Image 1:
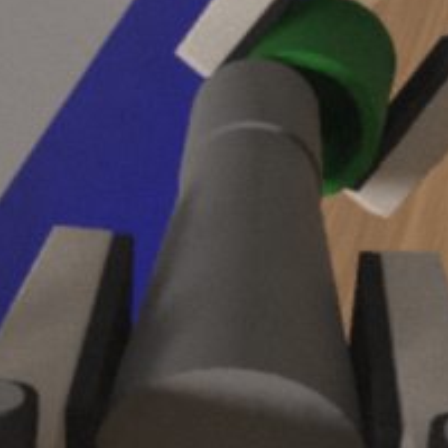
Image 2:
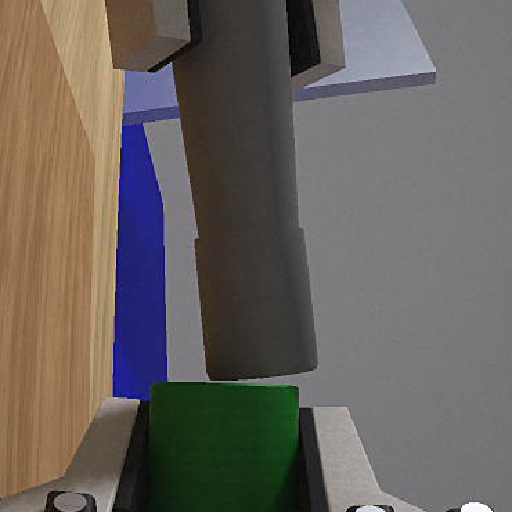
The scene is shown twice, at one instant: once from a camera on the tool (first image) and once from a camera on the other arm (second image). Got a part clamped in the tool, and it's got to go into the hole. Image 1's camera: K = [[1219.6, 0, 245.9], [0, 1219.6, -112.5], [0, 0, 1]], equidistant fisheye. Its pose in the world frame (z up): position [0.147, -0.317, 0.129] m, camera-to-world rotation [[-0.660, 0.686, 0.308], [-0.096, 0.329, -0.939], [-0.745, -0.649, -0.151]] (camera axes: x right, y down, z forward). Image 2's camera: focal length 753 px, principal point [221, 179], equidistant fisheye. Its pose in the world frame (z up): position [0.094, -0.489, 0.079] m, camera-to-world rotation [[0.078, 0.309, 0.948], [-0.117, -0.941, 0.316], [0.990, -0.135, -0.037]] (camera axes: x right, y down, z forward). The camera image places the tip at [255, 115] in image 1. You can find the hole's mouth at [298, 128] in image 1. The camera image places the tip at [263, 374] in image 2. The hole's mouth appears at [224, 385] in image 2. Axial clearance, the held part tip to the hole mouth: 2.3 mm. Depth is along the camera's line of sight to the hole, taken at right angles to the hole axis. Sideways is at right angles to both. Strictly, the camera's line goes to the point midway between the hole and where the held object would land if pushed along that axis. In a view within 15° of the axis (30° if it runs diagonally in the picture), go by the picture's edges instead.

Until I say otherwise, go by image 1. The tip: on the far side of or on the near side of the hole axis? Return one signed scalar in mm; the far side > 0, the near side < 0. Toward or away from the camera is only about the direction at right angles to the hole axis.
-0.3
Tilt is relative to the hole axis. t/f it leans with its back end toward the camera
true
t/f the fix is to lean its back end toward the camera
false
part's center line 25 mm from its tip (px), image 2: [249, 234]
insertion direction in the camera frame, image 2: [-0.03, 0.95, -0.31]
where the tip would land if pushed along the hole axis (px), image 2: [262, 386]
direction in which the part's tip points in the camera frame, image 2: [0.10, 0.98, -0.19]
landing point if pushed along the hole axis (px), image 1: [258, 109]
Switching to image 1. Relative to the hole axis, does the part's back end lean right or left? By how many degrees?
right, 9 deg
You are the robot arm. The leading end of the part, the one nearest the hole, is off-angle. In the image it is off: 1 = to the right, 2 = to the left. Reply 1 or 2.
2
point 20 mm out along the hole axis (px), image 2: [227, 273]
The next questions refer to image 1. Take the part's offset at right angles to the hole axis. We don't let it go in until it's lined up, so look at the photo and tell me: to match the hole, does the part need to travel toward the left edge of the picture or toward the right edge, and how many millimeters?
Toward the right edge, 6.9 mm
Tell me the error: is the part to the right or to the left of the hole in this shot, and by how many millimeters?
To the left, 6.9 millimeters
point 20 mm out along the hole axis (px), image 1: [275, 186]
